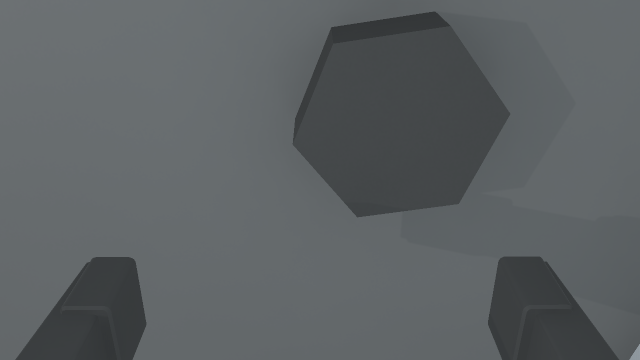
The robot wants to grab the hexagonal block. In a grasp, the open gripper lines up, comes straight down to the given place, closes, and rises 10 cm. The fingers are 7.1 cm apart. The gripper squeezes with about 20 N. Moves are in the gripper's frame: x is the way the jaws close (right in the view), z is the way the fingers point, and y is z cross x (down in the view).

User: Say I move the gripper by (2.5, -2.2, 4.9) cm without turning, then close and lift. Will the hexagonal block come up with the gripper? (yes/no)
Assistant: yes

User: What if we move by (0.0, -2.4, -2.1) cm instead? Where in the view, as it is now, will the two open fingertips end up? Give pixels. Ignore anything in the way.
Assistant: (81, 253) and (552, 252)

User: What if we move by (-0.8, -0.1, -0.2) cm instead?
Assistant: (99, 295) and (456, 295)
